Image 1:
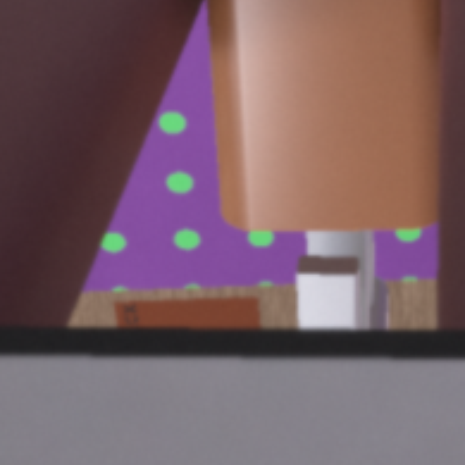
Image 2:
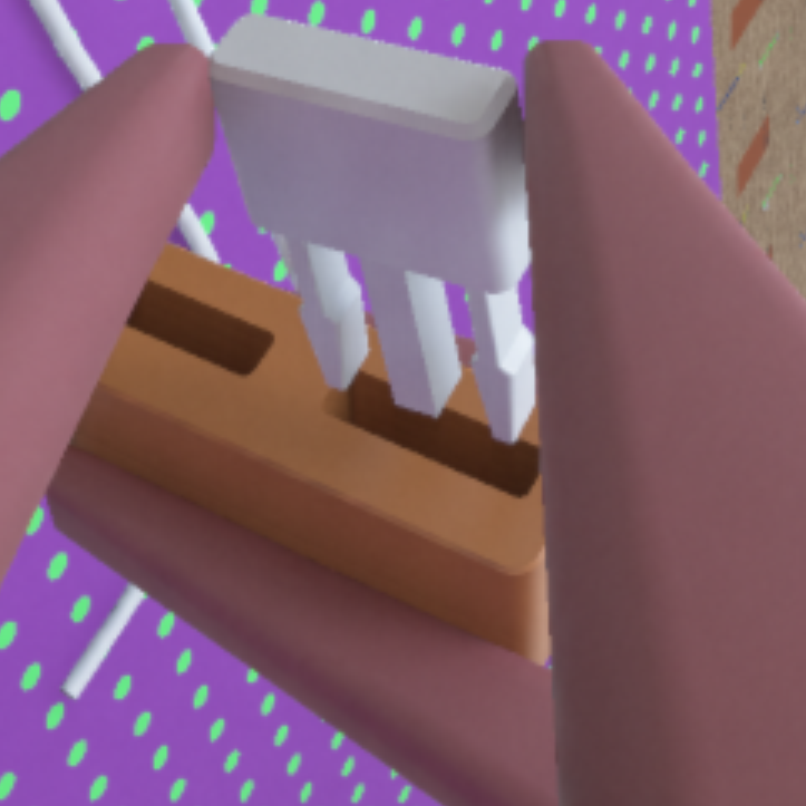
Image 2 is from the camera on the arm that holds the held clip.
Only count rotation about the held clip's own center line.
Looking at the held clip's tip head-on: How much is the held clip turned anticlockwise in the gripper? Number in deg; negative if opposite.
+25
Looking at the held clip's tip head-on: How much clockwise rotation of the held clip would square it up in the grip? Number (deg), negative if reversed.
+25
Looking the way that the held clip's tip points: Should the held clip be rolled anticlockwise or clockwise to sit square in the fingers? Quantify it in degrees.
anticlockwise, 25 degrees
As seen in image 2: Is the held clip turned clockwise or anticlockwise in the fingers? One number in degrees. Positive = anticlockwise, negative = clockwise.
-25
